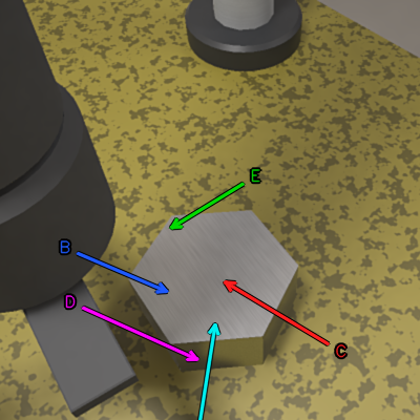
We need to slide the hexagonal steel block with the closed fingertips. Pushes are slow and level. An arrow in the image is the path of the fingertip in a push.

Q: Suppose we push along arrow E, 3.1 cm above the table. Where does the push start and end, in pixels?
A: From (242, 184) to (171, 227)

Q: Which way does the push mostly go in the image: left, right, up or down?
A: left

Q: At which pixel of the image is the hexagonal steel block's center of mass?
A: (217, 289)

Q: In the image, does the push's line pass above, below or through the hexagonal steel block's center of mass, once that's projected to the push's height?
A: Above it

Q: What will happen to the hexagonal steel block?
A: It slides, and turns counterclockwise by about 15° (seen from above).
